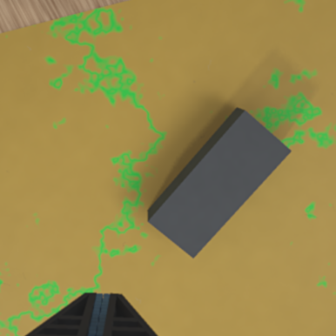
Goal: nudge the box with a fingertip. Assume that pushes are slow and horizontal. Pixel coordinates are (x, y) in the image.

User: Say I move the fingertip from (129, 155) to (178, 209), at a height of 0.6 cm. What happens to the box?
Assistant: It slides, and turns counterclockwise by about 30° (seen from above).
